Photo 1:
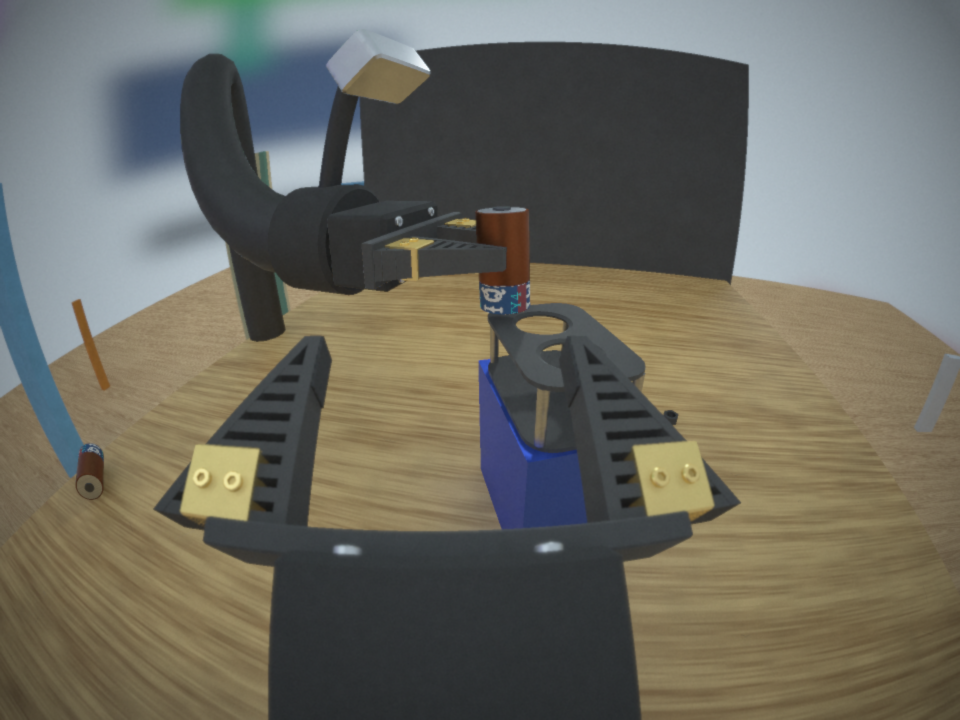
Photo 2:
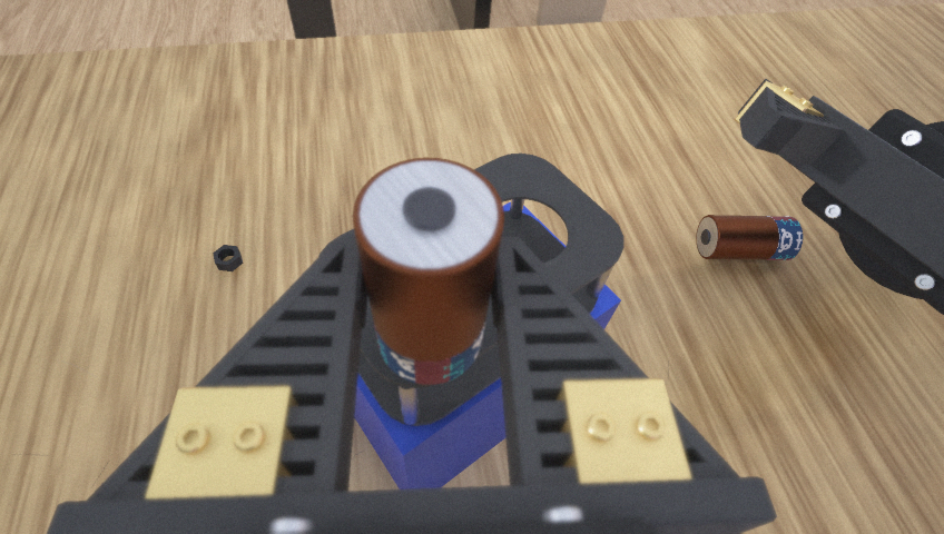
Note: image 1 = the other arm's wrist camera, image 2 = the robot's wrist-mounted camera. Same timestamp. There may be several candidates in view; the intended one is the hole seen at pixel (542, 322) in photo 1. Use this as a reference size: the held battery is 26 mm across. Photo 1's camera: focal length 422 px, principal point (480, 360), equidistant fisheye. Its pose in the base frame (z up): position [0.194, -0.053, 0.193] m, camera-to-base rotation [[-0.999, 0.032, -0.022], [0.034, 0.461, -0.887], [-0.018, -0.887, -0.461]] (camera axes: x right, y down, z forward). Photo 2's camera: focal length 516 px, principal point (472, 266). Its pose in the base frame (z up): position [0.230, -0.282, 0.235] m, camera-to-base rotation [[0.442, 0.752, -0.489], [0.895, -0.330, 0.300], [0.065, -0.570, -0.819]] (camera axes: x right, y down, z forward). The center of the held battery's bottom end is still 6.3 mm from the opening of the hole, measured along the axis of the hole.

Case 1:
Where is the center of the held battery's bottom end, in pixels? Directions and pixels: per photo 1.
(505, 306)
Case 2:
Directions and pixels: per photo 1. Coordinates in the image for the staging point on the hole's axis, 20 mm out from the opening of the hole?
(544, 284)
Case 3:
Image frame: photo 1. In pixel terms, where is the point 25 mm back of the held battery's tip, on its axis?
(503, 259)
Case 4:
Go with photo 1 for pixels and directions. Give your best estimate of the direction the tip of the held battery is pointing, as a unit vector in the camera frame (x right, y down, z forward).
[0.05, 0.89, 0.45]
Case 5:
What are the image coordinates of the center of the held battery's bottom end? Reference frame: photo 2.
(430, 335)
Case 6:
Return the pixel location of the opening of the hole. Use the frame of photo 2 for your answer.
(428, 282)
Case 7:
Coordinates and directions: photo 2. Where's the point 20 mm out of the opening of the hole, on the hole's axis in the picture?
(428, 239)
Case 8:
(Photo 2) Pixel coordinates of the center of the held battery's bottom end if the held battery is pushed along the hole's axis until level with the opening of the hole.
(430, 346)
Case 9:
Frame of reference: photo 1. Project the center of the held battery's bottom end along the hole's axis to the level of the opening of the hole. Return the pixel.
(505, 317)
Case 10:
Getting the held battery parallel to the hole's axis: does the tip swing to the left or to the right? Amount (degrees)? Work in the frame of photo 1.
1.9° left
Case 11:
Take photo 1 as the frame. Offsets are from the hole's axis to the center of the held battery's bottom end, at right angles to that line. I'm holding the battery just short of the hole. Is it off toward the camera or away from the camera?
It's off away from the camera.
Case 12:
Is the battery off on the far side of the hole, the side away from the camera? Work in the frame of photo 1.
Yes
